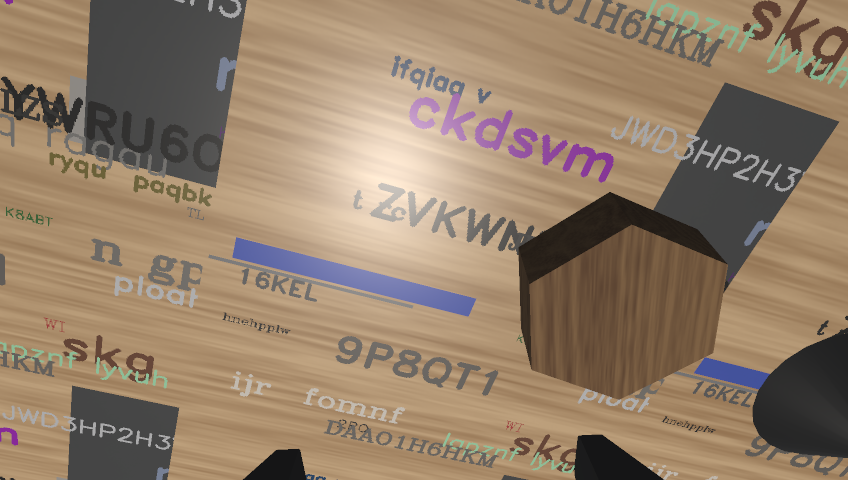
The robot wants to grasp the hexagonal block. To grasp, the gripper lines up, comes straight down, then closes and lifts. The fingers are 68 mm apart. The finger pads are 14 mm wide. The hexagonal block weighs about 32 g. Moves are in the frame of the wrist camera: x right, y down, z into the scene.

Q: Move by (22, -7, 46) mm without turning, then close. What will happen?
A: A finger hits the hexagonal block on the way in.
